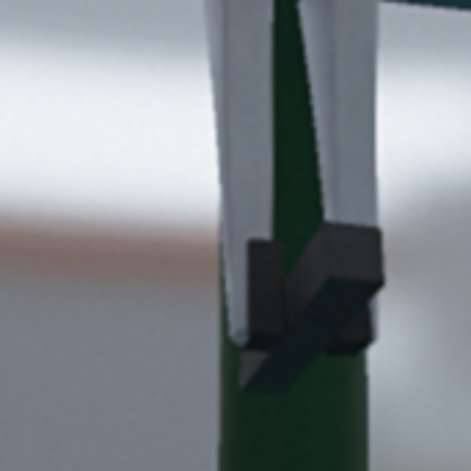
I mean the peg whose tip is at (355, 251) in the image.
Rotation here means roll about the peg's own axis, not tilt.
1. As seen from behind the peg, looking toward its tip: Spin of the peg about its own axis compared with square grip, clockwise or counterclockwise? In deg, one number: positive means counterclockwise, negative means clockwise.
2
